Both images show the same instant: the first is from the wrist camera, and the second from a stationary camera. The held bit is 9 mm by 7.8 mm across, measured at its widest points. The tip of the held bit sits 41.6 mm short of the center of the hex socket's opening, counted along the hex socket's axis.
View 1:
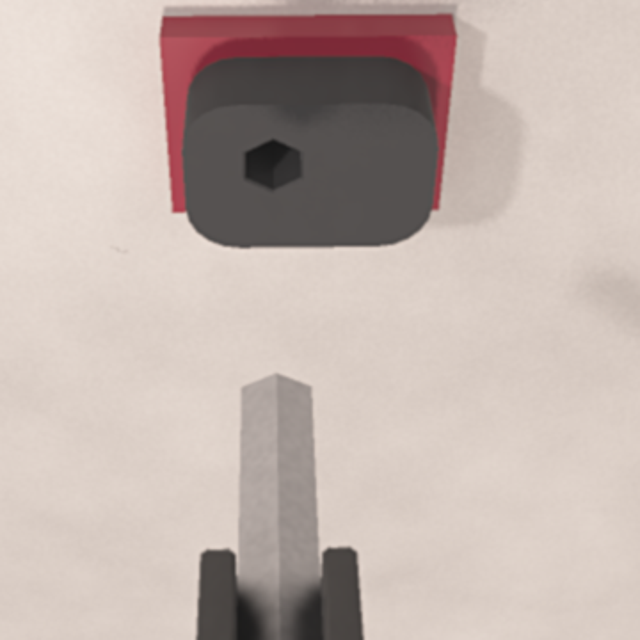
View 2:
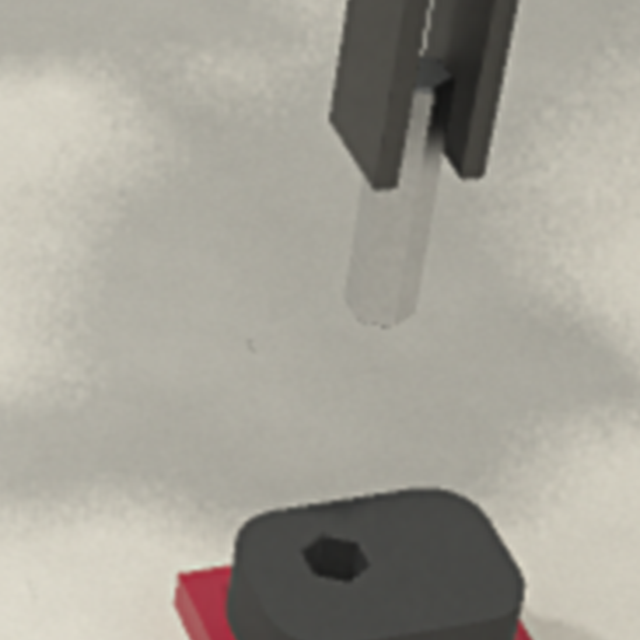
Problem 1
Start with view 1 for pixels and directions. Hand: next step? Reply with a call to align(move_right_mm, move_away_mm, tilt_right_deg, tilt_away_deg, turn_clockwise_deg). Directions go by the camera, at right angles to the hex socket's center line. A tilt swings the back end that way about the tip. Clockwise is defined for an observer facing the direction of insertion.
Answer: align(0.0, 0.0, 0, 1, 0)
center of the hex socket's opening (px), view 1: [273, 166]
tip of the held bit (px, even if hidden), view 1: [276, 396]
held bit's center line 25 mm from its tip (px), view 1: [279, 602]
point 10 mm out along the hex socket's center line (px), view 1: [274, 212]
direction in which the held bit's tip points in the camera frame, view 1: [-0.02, -0.58, 0.82]
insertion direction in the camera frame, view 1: [-0.02, -0.59, 0.81]
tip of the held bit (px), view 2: [379, 309]
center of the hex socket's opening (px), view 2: [336, 557]
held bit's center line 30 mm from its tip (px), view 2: [412, 107]
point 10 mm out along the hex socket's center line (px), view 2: [346, 500]
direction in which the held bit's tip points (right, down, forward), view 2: [-0.07, 0.81, 0.58]
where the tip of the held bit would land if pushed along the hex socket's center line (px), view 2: [336, 557]
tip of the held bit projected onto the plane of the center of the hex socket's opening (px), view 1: [273, 166]

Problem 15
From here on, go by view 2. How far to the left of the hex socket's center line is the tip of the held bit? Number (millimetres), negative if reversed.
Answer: 0
